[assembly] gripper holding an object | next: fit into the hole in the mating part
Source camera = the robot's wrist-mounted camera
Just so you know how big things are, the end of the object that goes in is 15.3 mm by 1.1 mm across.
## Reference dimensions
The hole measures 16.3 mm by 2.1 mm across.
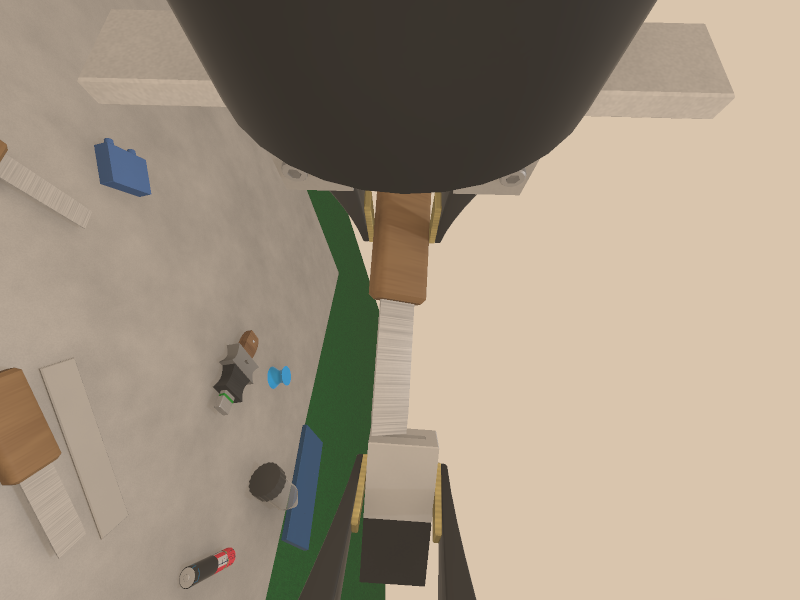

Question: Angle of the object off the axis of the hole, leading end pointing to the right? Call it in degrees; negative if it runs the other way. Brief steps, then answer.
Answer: Leading end at (389, 434)
50 mm back along its center line: (397, 302)
If it were straight, that would be at (399, 302)
The difference has a component of 2.6 px to the left
At about 2.69 px/mm, that's 2.6 / 2.69 = 1.0 mm
Its back end leans asin(1.0 / 50) = 1° that way, so its leading end points to the right
=> 1
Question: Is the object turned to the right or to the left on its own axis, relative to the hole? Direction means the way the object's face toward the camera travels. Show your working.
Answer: Across its leading end, its midline runs from (371, 436) to (405, 433)
Matched to the hole, that would run from (369, 433) to (408, 436)
So it's rolled about 30° to the right
=> right
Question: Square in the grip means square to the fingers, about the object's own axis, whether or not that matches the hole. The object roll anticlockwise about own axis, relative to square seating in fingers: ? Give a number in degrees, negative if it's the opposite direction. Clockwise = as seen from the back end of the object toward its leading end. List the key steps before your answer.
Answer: Across its leading end, its midline runs from (371, 436) to (405, 433)
Square in the fingers, that would run from (369, 433) to (408, 436)
So it's rolled about 31° anticlockwise
=> 31
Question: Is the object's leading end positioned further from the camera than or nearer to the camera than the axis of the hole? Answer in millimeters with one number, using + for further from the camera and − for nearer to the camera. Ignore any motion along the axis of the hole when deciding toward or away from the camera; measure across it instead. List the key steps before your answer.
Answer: Leading end at (389, 434), hole at (403, 436)
Gap along the axis ≈ 1.4 mm
Pushed straight in, it lands at (388, 438)
Its miss has a component of 3.6 px nearer to the camera
Scale that way ≈ 1.55 px/mm
Offset = 3.6 / 1.55 = 2.3 mm
=> -2.3
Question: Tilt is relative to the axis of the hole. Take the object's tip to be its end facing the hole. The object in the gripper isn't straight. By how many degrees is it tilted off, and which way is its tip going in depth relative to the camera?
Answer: 20°, tip toward the camera
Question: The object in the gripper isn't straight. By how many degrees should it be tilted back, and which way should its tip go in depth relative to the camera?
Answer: 20°, tip away from the camera
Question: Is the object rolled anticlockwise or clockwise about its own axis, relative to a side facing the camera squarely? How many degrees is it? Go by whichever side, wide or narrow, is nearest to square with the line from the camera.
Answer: 30° anticlockwise
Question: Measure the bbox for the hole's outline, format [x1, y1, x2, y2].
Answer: [382, 432, 425, 439]
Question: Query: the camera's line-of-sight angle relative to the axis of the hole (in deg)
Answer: 58
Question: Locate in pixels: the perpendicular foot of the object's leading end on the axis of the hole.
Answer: (404, 432)
